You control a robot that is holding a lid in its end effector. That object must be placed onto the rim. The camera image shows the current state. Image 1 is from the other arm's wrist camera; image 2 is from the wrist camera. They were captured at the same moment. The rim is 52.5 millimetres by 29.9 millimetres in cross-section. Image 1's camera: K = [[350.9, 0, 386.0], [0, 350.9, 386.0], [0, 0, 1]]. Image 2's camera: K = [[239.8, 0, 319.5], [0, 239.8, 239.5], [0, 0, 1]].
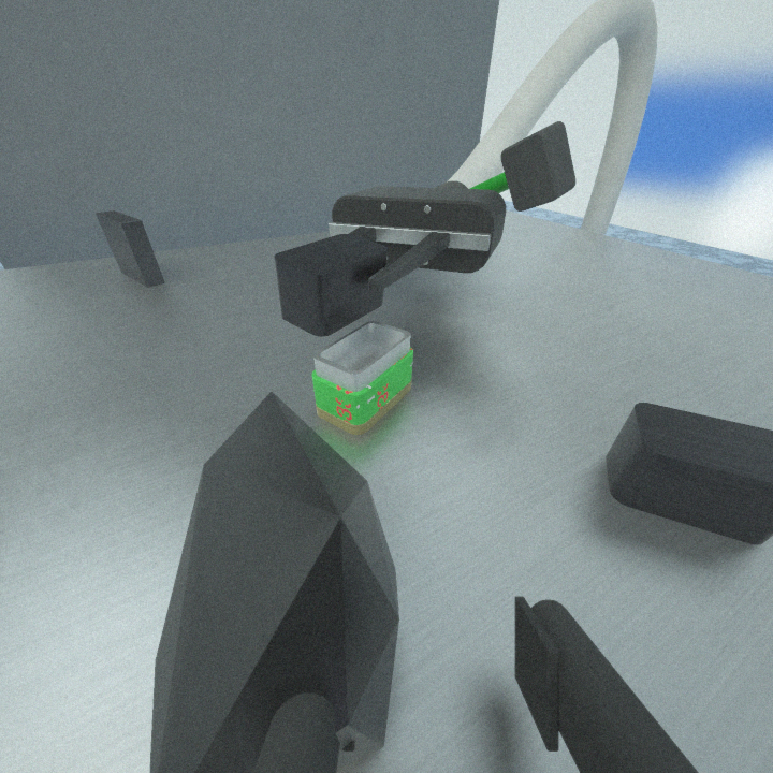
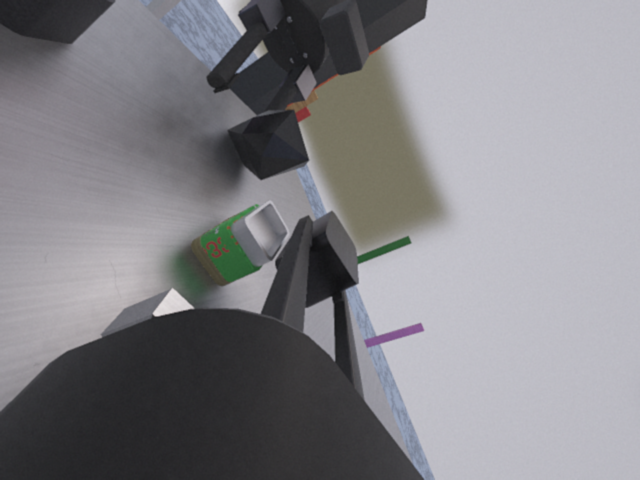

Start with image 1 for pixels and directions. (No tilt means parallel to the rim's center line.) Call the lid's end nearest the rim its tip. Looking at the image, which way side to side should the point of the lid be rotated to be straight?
Right

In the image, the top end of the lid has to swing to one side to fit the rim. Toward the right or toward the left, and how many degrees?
Toward the left, 4°

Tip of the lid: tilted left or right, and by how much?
Left by 4°

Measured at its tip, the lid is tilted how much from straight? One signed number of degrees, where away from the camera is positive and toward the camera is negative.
+4°

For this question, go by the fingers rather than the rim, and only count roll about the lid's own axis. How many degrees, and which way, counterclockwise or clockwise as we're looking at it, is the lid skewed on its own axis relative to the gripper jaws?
12 degrees clockwise

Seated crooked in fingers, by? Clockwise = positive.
+12°

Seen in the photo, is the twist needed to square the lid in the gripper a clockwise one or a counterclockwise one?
It's a counterclockwise twist.

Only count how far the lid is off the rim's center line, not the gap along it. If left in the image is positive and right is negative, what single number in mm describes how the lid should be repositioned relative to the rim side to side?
-15.5 mm

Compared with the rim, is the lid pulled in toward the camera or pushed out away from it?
Pushed out

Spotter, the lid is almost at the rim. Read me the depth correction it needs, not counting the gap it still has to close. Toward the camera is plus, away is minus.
+27.5 mm
